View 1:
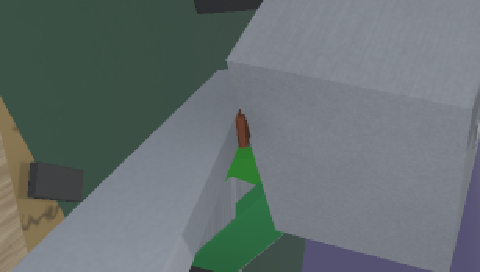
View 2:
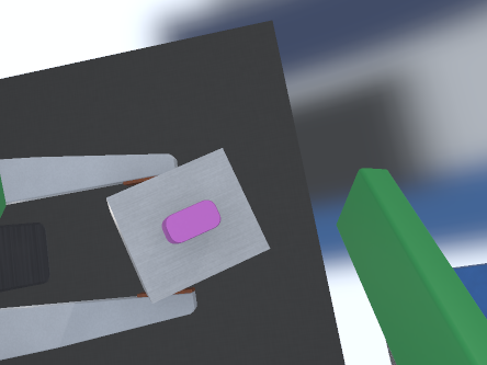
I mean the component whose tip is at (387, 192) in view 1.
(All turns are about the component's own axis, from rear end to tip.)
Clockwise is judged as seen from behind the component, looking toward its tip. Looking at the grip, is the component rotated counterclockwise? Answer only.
No
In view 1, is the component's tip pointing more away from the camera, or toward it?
Away
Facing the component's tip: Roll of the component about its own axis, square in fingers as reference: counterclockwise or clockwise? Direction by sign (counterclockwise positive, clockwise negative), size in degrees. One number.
16
